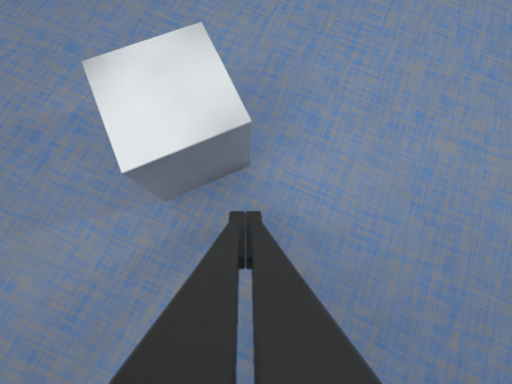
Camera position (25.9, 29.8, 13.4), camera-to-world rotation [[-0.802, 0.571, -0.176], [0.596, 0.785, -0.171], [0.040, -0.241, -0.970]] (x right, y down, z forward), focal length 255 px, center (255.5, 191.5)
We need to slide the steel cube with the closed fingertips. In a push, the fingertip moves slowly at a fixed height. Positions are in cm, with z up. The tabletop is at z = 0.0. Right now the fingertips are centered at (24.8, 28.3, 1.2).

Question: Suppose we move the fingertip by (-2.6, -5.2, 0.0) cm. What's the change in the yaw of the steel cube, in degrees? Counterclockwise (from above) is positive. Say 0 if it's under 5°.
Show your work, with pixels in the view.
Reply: The push goes from (245, 216) to (228, 111).
In the view, it goes mostly up.
The center of mass is at (181, 123). Projected to the push's height, it's at (187, 135).
The push's line passes right of the center of mass.
Pushing up, right of the center of mass, turns it counterclockwise.
Answer: 44
